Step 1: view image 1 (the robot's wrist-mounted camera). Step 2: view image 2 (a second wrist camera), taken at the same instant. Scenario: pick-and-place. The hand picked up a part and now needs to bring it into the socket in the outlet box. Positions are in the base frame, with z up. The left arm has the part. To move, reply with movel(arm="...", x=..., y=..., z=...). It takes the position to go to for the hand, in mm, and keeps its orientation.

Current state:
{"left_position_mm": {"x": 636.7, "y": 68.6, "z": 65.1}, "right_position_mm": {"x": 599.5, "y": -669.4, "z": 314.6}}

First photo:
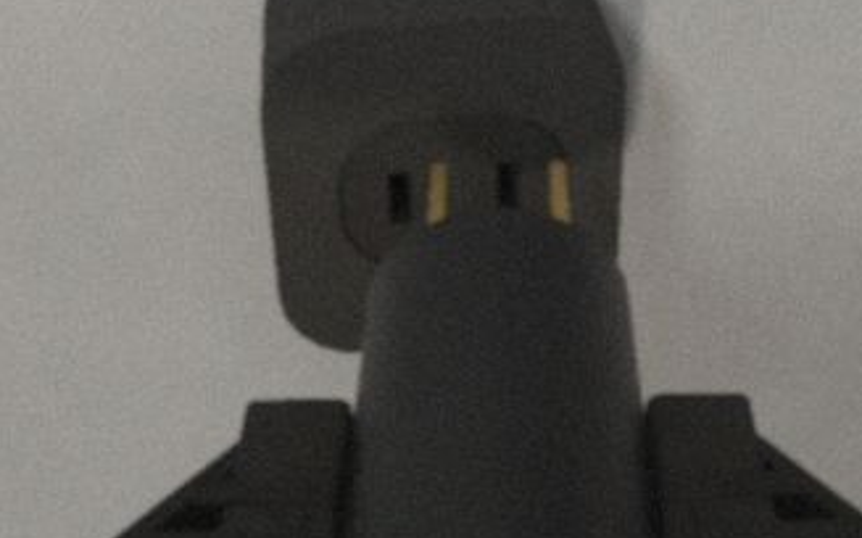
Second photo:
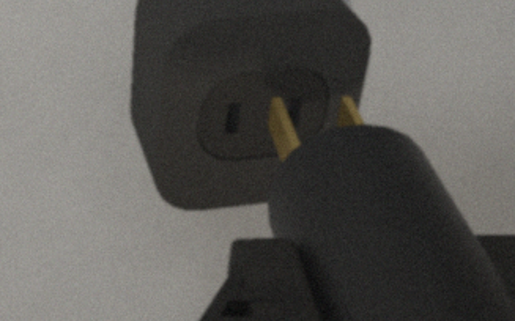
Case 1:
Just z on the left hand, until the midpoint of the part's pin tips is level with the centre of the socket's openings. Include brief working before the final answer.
Now at {"x": 636.7, "y": 68.6, "z": 65.1}
Move by {"x": 0.0, "y": 0.0, "z": -9.2}
x: 636.7 + 0.0 = 636.7
y: 68.6 + 0.0 = 68.6
z: 65.1 - 9.2 = 55.9
=> movel(arm="left", x=636.7, y=68.6, z=55.9)
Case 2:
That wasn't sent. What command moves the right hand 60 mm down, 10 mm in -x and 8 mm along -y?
movel(arm="right", x=589.5, y=-677.4, z=254.6)
